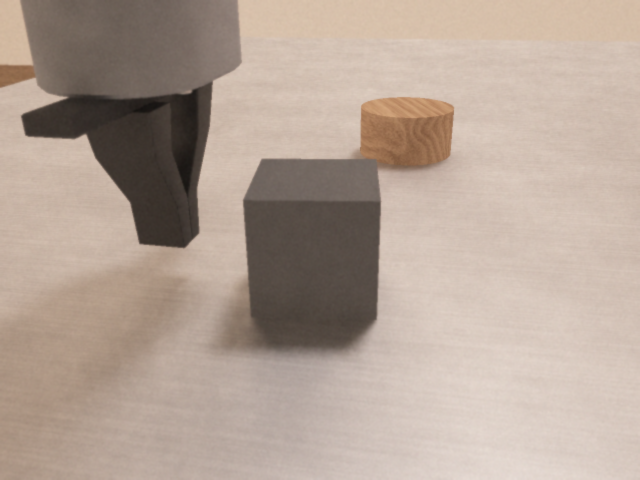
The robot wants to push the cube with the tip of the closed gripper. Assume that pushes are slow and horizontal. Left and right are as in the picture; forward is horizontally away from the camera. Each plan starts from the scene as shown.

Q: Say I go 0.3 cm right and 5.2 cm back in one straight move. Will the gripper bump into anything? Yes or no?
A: No

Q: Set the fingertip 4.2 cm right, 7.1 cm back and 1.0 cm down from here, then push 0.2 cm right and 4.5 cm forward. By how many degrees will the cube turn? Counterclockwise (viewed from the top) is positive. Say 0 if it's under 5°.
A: -9

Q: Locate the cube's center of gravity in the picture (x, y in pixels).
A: (316, 234)

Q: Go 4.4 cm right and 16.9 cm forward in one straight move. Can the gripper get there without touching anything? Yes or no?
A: Yes

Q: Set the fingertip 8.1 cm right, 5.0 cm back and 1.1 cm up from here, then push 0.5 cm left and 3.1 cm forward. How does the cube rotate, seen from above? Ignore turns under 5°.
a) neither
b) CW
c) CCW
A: c

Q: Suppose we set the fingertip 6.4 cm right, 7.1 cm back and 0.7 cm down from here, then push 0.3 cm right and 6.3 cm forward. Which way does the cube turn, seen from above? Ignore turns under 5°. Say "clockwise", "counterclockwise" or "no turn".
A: counterclockwise

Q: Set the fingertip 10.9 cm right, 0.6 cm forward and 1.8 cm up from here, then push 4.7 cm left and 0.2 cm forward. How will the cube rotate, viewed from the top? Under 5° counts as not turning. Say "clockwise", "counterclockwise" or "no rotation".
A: counterclockwise

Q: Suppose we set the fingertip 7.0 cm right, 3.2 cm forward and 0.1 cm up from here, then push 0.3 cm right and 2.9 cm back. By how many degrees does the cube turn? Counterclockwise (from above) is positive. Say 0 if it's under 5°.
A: -26

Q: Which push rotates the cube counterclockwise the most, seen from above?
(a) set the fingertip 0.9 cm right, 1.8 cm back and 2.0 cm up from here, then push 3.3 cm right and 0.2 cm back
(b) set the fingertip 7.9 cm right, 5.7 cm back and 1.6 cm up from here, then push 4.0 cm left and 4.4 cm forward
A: (a)

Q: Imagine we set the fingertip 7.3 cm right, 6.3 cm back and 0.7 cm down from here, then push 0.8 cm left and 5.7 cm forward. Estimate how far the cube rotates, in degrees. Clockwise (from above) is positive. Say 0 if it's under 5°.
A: -60
